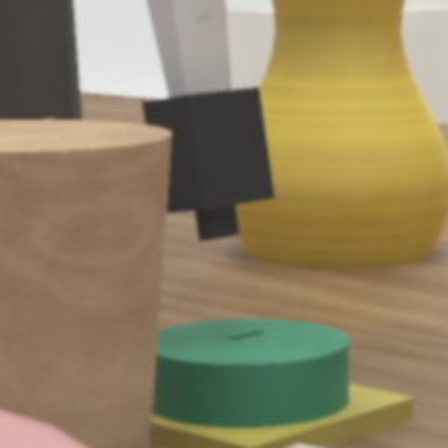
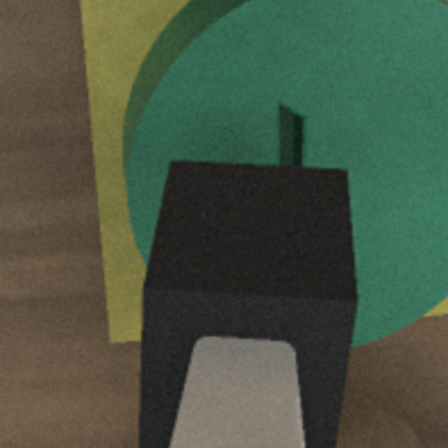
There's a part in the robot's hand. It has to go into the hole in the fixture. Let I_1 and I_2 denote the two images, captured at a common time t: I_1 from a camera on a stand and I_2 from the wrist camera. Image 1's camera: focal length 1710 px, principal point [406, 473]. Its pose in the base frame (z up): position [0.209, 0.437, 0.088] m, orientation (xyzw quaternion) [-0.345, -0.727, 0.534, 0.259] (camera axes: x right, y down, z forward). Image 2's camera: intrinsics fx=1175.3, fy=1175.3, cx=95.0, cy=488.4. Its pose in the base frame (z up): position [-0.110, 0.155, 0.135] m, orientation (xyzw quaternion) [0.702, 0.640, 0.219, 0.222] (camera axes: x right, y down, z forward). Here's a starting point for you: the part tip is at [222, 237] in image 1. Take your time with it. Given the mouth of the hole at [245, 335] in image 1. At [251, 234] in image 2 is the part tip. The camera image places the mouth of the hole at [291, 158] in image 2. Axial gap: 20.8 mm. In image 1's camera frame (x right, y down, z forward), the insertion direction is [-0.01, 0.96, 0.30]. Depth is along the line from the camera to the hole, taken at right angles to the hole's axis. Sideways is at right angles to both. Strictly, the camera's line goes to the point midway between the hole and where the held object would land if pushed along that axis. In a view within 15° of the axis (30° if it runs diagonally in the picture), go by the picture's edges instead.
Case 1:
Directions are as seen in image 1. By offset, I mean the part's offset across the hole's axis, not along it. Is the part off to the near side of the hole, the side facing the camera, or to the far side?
far
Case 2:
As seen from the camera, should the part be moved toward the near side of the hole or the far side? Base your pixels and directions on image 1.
near
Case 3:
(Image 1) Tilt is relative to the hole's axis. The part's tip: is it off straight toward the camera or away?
Toward, by 6°.
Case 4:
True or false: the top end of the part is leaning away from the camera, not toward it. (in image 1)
True
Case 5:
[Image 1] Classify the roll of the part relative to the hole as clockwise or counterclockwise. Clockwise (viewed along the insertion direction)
Clockwise
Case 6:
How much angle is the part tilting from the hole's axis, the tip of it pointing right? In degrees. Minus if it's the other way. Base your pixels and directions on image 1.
7
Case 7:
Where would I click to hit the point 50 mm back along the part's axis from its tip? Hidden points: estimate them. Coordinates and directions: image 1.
[187, 6]
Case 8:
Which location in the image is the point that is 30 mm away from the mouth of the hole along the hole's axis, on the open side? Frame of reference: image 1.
[242, 200]
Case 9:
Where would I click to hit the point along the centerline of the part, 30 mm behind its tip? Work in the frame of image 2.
[239, 399]
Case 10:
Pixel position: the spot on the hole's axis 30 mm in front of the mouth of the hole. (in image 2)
[342, 275]
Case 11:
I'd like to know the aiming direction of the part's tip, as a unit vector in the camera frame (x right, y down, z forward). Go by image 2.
[0.14, -0.61, 0.78]
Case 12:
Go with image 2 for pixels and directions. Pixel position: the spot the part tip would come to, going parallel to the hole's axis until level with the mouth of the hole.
[227, 158]
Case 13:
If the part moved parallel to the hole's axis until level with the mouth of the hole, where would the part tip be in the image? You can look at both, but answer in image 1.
[224, 330]
